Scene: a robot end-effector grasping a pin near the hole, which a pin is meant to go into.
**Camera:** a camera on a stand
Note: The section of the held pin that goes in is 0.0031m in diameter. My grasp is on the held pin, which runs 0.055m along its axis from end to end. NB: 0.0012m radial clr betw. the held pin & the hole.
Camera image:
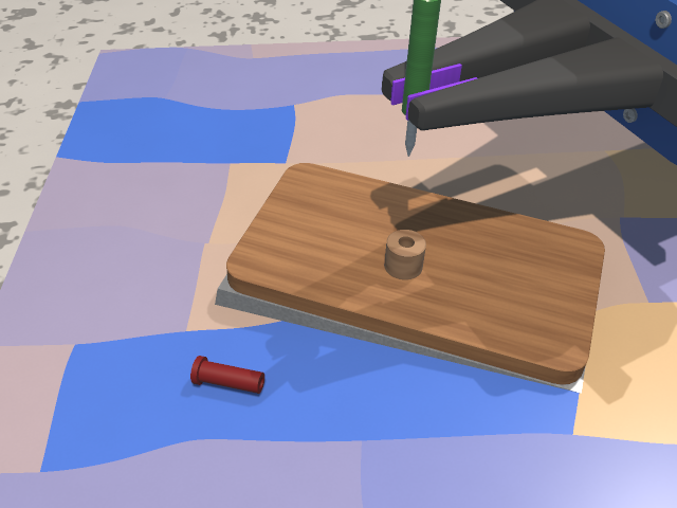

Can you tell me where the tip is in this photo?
[408, 156]
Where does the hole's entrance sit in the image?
[406, 242]
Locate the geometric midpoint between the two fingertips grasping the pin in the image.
[399, 100]
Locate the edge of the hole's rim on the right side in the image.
[414, 243]
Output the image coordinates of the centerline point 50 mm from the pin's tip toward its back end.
[426, 4]
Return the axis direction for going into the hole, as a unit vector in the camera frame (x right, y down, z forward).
[-0.04, 0.72, 0.69]
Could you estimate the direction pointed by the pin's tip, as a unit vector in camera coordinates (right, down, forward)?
[-0.04, 0.72, 0.69]
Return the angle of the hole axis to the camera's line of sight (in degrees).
47.4°
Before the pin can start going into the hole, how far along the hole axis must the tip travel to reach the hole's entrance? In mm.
32 mm
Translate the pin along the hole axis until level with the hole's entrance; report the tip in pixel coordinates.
[399, 233]
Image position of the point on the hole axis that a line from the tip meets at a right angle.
[416, 164]
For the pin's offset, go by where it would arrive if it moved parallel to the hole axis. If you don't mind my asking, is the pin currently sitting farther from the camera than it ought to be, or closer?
farther
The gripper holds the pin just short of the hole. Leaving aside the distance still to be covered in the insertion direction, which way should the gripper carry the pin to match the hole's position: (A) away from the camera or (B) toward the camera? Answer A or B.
B
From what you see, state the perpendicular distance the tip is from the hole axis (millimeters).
5 mm
